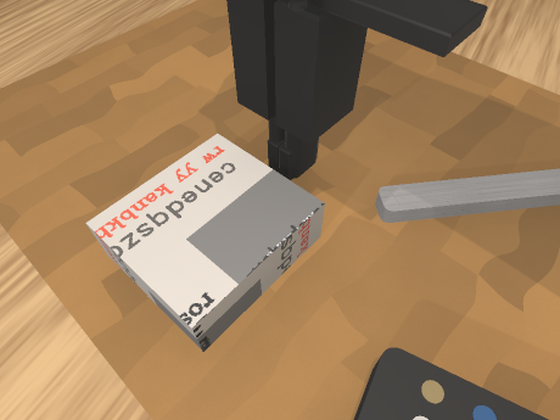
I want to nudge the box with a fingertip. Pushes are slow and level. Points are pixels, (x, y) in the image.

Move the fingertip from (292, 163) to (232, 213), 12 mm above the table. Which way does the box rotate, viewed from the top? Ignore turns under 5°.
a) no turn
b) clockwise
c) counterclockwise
a
